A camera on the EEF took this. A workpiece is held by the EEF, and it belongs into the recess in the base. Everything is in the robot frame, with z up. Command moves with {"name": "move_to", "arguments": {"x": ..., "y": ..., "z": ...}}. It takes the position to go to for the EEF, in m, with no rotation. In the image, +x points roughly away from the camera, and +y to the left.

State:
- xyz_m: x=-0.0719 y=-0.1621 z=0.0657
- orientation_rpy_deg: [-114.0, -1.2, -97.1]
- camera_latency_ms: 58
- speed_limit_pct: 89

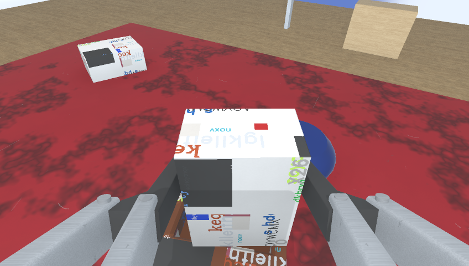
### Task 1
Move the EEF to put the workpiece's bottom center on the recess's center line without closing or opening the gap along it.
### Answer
{"name": "move_to", "arguments": {"x": -0.0654, "y": -0.1552, "z": 0.0657}}

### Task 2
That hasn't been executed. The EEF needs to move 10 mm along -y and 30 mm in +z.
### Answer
{"name": "move_to", "arguments": {"x": -0.0719, "y": -0.1721, "z": 0.0957}}
